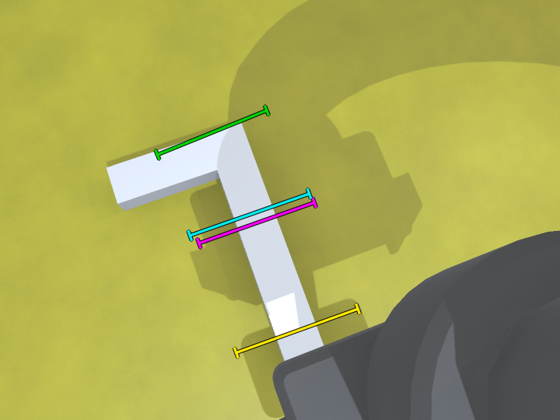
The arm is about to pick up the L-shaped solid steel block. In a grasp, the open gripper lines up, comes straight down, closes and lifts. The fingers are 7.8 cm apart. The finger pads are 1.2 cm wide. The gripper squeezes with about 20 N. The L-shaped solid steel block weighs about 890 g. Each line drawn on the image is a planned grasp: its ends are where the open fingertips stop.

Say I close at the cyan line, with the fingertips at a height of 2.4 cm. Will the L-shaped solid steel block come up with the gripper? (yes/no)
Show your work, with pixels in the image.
Open fingertips: [189, 235] and [309, 193]
Way in: clear.
Between the pads: nothing. They close 0.3 cm short of it.
Answer: no
